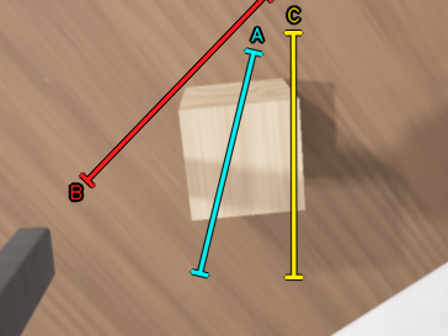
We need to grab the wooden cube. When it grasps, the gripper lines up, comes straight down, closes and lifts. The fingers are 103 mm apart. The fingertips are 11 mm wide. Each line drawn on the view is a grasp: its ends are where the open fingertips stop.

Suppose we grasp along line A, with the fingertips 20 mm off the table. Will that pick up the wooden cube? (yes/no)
yes
